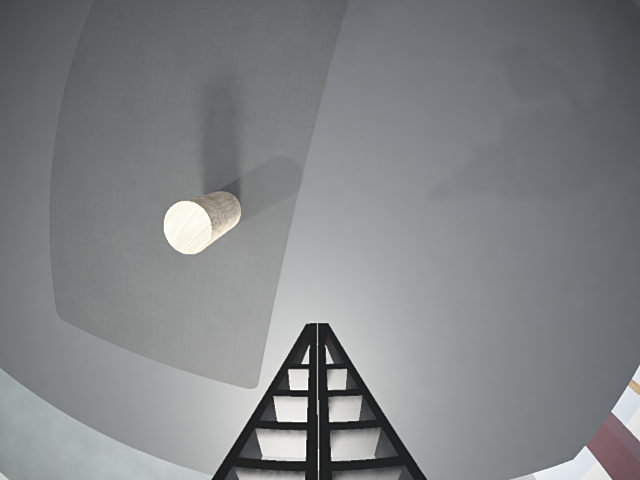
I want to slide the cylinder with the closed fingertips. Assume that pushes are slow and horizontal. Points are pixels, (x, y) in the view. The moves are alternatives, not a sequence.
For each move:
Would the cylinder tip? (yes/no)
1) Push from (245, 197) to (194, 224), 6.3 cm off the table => yes
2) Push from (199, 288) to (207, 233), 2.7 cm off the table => no
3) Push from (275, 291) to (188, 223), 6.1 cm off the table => yes
